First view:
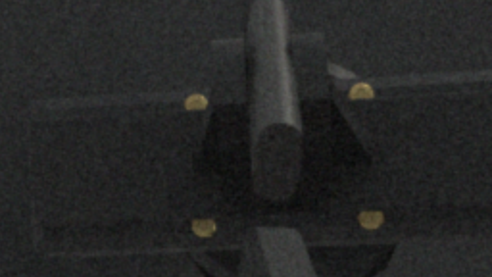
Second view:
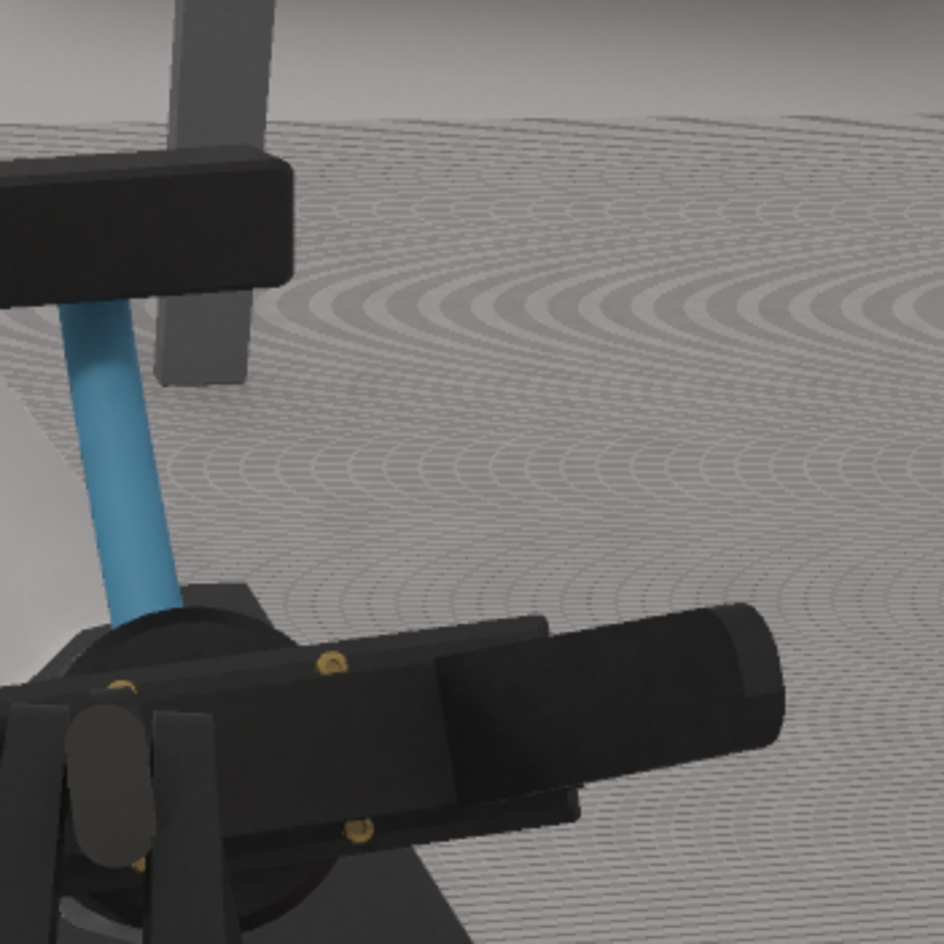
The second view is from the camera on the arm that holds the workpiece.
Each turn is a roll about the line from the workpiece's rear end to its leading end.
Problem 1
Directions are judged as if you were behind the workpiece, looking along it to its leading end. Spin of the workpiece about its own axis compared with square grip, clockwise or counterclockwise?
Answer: counterclockwise
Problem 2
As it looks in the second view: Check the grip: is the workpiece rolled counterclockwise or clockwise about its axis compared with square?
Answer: counterclockwise
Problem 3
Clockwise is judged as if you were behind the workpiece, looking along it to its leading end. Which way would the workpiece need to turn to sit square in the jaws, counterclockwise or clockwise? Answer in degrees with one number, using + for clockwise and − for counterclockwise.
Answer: +9.8
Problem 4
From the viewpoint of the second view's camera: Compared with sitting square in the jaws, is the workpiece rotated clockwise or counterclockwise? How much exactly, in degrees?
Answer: counterclockwise, 9.8°
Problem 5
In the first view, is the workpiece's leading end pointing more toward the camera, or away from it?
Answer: toward
